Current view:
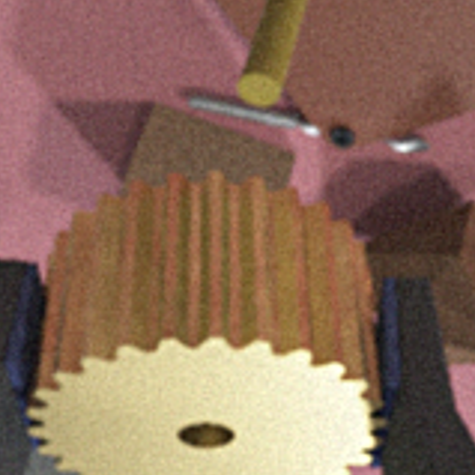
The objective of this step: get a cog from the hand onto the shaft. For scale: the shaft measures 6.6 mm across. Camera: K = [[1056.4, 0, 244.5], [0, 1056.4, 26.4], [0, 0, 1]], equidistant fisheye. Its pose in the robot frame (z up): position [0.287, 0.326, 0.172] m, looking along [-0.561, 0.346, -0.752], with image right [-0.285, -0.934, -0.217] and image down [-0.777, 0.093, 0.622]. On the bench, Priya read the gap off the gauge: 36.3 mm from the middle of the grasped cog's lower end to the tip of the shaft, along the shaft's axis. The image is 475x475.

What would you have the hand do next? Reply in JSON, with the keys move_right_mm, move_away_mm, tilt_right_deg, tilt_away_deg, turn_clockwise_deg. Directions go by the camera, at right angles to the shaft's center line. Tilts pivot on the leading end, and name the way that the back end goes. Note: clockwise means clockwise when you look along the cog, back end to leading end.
{"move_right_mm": -1.0, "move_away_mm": 0.1, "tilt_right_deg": -13, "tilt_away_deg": 3, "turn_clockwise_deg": 0}
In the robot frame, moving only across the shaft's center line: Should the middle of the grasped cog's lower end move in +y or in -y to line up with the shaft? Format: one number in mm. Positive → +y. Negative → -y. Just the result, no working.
+1.0
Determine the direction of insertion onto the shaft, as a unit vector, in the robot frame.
[0.00, 0.00, -1.00]
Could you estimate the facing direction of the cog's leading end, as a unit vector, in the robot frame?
[0.06, 0.22, -0.97]
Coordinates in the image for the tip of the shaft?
(258, 90)
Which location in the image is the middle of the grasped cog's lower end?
(207, 279)
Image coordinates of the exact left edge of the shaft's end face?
(237, 83)
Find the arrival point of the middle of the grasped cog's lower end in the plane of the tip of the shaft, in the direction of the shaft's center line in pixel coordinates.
(265, 91)
